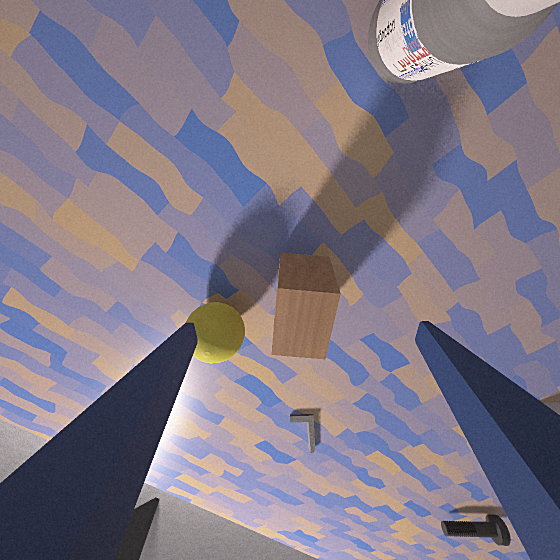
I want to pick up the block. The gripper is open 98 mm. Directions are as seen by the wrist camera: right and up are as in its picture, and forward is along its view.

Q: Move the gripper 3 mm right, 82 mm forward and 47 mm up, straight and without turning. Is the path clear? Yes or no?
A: No

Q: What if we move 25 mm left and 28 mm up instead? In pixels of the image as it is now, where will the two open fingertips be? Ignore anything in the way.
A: (139, 269) and (358, 266)

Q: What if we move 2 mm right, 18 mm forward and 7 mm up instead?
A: (210, 310) and (403, 309)
